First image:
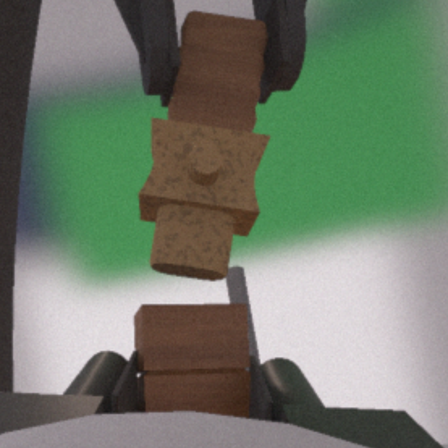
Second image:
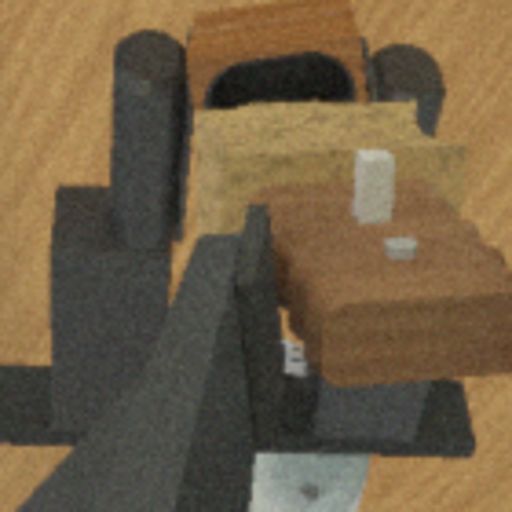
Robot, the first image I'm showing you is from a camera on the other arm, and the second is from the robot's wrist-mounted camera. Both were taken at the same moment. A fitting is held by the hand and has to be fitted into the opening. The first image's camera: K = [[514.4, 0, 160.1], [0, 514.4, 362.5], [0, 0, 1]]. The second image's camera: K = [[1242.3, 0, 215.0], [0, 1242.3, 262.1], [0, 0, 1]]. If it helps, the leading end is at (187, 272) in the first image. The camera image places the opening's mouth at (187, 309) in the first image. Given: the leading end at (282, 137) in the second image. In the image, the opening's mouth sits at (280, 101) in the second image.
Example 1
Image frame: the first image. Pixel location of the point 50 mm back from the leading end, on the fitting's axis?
(213, 101)
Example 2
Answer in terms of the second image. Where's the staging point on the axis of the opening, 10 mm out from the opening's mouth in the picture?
(281, 120)
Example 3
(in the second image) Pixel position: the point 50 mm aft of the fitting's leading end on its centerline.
(370, 256)
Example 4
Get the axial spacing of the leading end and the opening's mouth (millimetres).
9.9 mm
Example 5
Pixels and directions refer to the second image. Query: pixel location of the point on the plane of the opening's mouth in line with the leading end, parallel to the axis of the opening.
(281, 118)
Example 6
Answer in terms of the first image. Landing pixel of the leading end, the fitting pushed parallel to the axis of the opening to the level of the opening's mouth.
(189, 308)
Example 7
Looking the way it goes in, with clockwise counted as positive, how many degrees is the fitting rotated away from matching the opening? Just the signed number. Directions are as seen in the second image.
+9
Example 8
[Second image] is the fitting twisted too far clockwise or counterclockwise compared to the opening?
clockwise
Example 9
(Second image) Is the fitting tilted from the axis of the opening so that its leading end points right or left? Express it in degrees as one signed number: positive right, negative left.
-11
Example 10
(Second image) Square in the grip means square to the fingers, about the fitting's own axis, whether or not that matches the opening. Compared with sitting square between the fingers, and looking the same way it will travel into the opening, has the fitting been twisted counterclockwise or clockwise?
clockwise
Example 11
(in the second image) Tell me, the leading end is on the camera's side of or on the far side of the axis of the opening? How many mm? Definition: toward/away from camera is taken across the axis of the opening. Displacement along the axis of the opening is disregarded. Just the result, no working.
far side, 2.8 mm
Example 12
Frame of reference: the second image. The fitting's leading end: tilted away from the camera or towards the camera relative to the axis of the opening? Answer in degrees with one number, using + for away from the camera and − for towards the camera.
1
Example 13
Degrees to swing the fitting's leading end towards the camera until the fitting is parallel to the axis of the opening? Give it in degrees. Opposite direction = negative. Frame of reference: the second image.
1
